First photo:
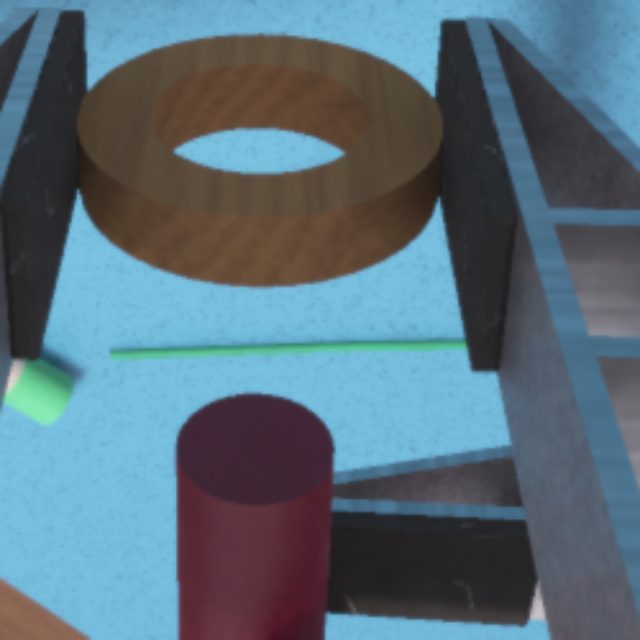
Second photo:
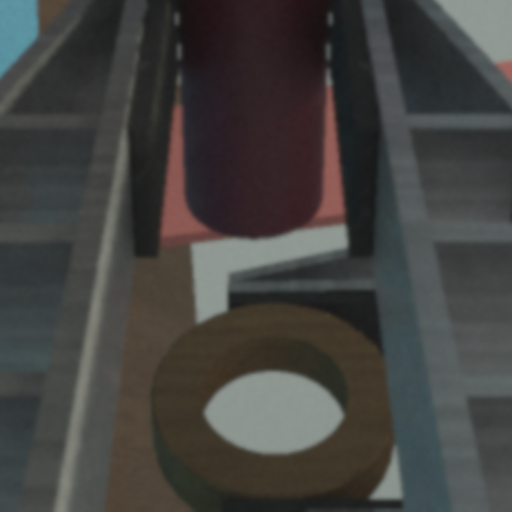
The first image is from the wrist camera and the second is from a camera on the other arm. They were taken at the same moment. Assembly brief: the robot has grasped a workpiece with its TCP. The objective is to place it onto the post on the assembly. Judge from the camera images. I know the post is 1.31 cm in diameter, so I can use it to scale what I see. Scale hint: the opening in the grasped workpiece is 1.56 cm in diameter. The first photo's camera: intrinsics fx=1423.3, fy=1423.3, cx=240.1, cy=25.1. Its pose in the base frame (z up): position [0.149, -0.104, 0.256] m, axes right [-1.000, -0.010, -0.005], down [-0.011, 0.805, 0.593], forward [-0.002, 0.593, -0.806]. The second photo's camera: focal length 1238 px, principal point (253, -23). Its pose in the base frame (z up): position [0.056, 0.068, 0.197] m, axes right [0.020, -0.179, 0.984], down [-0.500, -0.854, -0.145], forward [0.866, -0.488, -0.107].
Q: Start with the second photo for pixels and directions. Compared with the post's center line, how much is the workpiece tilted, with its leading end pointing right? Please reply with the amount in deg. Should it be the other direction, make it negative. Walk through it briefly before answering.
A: Leading end at (274, 391)
10 mm back along its center line: (273, 455)
If it were straight, that would be at (273, 455)
The difference has a component of 0.0 px right
At about 9.16 px/mm, that's 0.0 / 9.16 = 0.0 mm
Its rear end leans asin(0.0 / 10) = 0° that way
Answer: 0

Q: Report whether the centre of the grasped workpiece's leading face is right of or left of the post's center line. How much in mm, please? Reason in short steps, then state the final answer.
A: Leading end at (274, 391), post at (253, 192)
Gap along the axis ≈ 27.0 mm
Pushed straight on, it lands at (276, 191)
Its miss has a component of 22.7 px right
Scale that way ≈ 10.62 px/mm
Offset = 22.7 / 10.62 = 2.1 mm
Answer: 2.1 mm right
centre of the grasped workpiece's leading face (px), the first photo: (258, 182)
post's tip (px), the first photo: (255, 446)
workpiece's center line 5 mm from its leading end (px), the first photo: (259, 123)
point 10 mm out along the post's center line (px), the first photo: (257, 349)
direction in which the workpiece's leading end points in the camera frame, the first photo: [-0.01, 0.90, 0.44]
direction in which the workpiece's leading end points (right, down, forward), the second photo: [0.00, -0.86, -0.50]
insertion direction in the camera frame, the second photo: [0.00, -0.87, -0.50]
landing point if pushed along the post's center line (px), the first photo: (253, 465)
